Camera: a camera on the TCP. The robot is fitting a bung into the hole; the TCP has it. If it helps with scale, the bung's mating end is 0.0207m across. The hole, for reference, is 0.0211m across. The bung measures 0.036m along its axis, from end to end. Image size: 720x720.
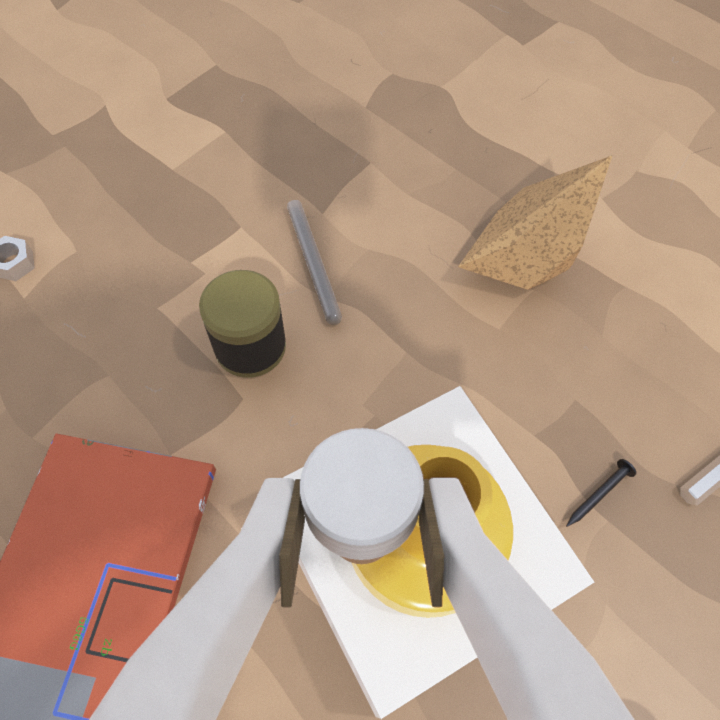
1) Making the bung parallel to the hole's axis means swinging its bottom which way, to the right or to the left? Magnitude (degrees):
left, 3°
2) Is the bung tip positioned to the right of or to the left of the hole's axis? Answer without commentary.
left
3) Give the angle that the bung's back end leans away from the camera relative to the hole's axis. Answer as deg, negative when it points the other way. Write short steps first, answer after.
Bottom at (361, 531)
30 mm back along its center line: (361, 492)
If it were straight, that would be at (365, 502)
The difference has a component of 8.6 px further from the camera
At about 4.09 px/mm, that's 8.6 / 4.09 = 2.1 mm
Its back end leans asin(2.1 / 30) = 4° that way, so its bottom points nearer to the camera
Answer: 4
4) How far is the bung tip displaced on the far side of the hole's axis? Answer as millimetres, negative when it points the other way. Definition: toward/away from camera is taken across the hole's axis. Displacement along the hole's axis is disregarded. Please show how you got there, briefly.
Bottom at (361, 531), hole at (445, 490)
Gap along the axis ≈ 6.9 mm
Pushed straight in, it lands at (361, 537)
Its miss has a component of 72.1 px nearer to the camera
Scale that way ≈ 3.35 px/mm
Offset = 72.1 / 3.35 = 21.5 mm
Answer: -21.5
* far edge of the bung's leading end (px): (372, 502)
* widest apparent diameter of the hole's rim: 72 px
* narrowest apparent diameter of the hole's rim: 67 px
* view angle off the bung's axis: 18°
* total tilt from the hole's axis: 5°
